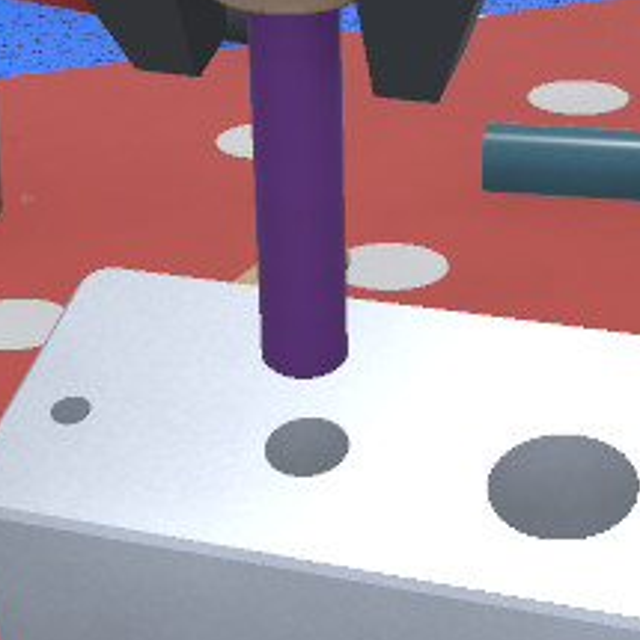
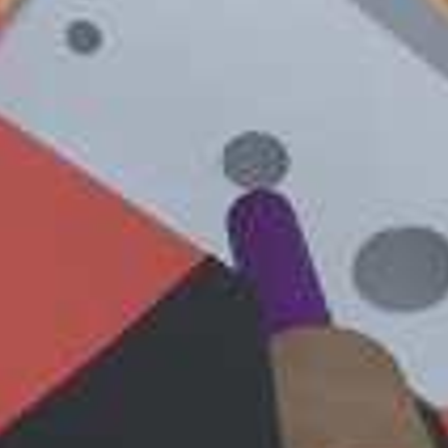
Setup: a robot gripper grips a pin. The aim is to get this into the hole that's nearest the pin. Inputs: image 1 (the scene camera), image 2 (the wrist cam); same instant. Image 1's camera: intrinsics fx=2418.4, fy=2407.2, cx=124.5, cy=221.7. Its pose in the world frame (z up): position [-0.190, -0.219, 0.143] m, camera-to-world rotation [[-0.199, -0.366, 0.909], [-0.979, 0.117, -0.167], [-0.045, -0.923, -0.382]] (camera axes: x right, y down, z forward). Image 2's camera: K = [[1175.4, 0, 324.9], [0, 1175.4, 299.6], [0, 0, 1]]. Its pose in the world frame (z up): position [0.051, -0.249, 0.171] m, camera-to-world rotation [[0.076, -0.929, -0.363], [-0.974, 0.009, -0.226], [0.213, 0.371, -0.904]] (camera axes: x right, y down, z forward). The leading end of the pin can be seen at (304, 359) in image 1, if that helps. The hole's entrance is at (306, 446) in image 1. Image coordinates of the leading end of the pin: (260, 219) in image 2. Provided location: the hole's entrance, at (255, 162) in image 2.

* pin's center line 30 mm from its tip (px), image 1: (295, 74)
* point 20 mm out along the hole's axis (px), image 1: (282, 293)
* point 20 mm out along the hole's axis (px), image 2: (250, 250)
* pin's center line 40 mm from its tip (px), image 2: (314, 409)
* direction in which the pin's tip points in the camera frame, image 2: [-0.16, -0.47, 0.87]
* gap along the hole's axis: 12.0 mm
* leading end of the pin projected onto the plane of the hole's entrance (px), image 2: (262, 168)
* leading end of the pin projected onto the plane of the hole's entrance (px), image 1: (318, 449)
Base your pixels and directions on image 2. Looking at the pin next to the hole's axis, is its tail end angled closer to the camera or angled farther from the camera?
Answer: closer
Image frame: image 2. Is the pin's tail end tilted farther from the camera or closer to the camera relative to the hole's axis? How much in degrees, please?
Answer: closer, 7.5°
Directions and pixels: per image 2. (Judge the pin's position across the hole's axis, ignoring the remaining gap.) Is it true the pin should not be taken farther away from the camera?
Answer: Yes
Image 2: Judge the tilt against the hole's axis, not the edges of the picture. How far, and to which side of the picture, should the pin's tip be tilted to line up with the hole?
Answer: 7.6° to the right
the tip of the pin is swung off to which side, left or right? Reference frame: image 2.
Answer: left
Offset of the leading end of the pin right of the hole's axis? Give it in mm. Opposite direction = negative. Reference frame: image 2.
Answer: 0.9
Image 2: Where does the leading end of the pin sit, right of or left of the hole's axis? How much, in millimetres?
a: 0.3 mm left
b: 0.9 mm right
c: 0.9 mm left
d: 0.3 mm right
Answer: b
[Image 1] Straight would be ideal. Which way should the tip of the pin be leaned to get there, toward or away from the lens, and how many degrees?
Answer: Away from the lens, 9.0°
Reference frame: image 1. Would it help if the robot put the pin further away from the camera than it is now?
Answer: Yes
